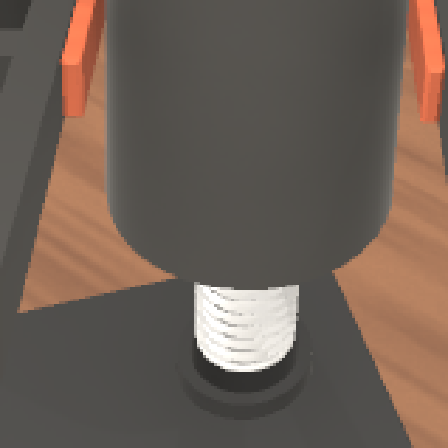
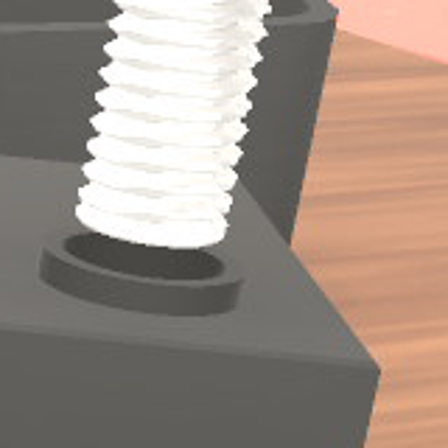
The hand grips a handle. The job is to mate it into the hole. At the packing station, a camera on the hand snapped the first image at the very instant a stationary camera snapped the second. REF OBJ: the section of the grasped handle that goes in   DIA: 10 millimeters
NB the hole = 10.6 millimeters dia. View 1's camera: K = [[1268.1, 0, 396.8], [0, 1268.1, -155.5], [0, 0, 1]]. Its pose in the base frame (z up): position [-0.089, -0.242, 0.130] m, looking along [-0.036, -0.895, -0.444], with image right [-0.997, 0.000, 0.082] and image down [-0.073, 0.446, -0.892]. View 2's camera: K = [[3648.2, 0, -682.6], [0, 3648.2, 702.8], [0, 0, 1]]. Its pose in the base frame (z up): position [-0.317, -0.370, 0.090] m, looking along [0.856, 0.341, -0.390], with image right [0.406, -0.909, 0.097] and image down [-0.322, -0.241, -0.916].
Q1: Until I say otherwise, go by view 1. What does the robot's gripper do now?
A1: It's lined up and straight, so slide it straight in.
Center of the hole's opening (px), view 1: [245, 348]
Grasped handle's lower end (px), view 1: [245, 334]
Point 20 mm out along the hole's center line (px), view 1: [251, 191]
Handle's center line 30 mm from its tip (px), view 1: [255, 86]
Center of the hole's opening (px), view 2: [143, 256]
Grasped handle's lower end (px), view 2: [149, 227]
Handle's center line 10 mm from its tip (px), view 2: [178, 76]
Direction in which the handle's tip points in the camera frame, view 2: [-0.10, 0.92, 0.39]
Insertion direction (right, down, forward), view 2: [-0.10, 0.92, 0.39]
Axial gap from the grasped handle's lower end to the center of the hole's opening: 2 mm
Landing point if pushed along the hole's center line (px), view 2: [143, 256]
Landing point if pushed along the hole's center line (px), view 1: [245, 348]
